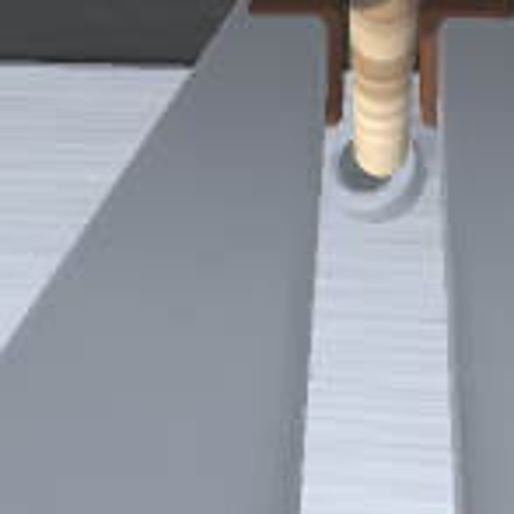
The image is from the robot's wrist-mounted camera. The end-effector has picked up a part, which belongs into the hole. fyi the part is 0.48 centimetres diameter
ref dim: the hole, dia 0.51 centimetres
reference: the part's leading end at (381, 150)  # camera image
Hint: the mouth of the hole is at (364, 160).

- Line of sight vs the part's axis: 14°
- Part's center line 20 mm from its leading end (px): (382, 90)
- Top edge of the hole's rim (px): (364, 133)
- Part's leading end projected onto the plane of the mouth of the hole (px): (390, 160)
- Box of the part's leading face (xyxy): [360, 130, 402, 171]
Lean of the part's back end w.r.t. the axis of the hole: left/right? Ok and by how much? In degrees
12° right
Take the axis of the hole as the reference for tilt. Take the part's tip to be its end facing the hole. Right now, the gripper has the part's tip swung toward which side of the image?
Left
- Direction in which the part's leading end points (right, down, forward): [0.01, 0.35, 0.94]
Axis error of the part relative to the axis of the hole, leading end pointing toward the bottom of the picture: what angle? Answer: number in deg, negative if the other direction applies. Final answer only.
+1
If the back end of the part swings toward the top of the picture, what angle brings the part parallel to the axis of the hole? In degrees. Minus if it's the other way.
-1
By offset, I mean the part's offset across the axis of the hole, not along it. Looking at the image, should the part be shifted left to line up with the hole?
Yes
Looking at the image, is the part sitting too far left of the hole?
No
